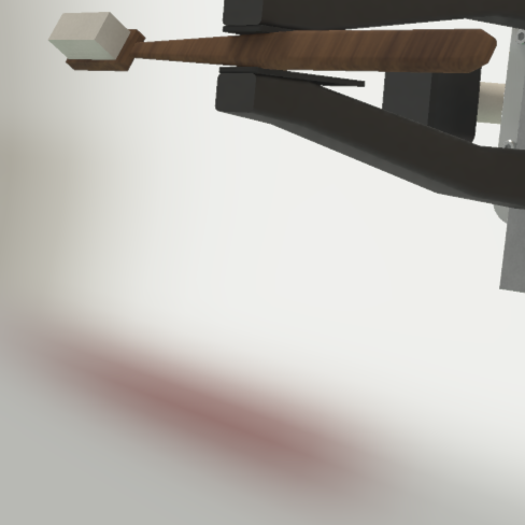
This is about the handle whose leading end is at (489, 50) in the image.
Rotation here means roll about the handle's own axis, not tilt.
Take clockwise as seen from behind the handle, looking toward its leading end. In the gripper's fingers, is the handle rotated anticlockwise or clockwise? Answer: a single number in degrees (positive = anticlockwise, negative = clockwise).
30
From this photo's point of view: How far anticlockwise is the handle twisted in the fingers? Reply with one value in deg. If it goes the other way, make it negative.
-30
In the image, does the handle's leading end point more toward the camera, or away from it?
toward
